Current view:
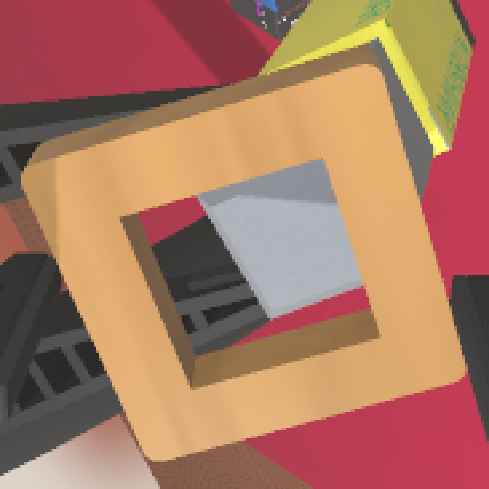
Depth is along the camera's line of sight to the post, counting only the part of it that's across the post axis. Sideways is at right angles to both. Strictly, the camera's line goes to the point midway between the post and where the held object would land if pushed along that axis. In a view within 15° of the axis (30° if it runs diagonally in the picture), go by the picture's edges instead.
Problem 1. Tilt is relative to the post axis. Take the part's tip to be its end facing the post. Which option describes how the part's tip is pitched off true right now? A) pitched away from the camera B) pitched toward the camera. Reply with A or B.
A

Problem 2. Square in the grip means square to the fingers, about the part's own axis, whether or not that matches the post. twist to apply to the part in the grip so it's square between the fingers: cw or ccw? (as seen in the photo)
cw

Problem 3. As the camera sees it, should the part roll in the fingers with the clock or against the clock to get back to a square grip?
with the clock

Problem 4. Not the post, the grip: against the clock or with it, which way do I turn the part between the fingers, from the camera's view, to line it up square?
with

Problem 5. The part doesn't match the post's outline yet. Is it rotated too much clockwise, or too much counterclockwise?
It's rotated too much clockwise.

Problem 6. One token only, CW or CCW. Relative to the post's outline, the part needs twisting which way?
CCW

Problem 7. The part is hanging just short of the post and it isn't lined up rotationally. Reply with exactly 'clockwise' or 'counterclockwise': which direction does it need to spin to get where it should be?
counterclockwise

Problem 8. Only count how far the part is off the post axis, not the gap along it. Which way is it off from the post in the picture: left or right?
Left

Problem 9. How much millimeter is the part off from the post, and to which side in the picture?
4.0 mm to the left

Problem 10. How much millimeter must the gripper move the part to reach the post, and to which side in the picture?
4.0 mm to the right

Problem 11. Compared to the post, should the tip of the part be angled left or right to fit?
Right.

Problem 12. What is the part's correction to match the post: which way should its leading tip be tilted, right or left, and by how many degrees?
Right, 10 degrees

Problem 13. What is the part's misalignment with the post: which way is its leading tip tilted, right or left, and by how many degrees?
Left, 10 degrees

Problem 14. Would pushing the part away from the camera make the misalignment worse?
No
